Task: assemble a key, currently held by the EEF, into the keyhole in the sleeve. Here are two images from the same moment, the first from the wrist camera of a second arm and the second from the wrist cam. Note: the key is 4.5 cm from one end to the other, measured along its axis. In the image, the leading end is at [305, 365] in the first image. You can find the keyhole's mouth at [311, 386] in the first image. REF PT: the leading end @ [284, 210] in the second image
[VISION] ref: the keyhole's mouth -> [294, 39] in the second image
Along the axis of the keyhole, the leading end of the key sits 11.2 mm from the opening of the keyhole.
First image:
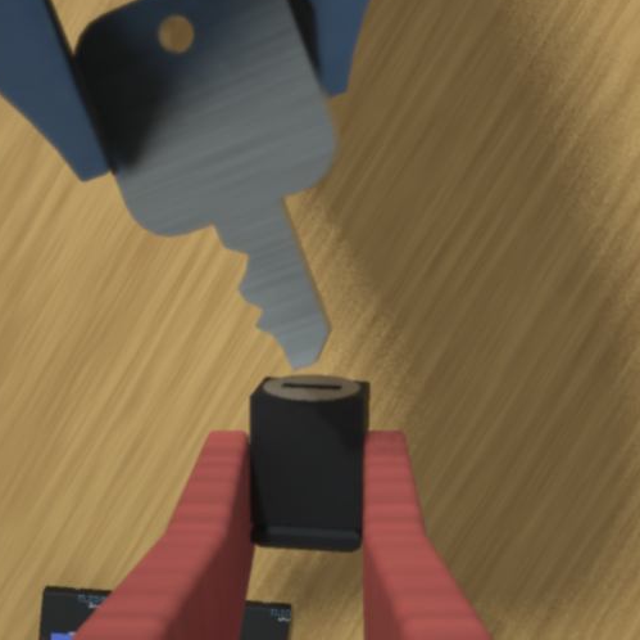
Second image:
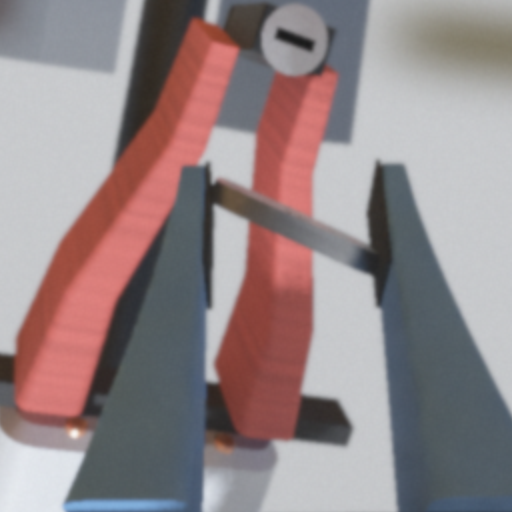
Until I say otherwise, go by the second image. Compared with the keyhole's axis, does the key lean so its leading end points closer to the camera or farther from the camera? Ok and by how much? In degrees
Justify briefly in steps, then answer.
If it were straight, the key would be seen about 25° from end-on
It's seen about 4° from end-on
Its back end leans 25 - 4 = 21° closer to the camera, so its leading end points farther from the camera
Final answer: 21° farther
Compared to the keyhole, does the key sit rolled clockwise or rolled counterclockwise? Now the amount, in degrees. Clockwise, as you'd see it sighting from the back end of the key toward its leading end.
6° clockwise
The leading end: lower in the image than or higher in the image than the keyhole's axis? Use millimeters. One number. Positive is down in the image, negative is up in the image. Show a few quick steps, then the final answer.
Leading end at [284, 210], keyhole at [294, 39]
Gap along the axis ≈ 11.2 mm
Pushed straight in, it lands at [263, 199]
Its miss has a component of 162.7 px down in the image
Scale that way ≈ 5.03 px/mm
Offset = 162.7 / 5.03 = 32.3 mm
Final answer: 32.3
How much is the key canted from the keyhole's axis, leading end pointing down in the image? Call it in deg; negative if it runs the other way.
3
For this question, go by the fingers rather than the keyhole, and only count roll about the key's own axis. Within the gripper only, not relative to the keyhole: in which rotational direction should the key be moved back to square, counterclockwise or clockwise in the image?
Counterclockwise
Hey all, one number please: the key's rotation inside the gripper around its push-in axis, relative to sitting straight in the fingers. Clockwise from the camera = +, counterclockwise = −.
24°
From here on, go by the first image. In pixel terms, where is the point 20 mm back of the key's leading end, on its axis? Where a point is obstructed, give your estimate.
[244, 201]
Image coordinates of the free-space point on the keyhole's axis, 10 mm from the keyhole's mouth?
[312, 321]
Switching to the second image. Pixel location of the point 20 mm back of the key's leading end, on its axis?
[288, 217]
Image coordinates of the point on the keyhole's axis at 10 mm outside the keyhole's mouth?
[315, 40]
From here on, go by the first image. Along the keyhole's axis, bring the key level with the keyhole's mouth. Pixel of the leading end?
[304, 459]
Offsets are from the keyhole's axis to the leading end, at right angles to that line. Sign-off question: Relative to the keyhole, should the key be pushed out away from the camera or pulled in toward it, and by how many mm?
Out away from the camera, 32.4 mm
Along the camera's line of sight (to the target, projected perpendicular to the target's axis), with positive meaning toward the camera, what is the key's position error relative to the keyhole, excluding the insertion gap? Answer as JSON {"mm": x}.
{"mm": 32.4}
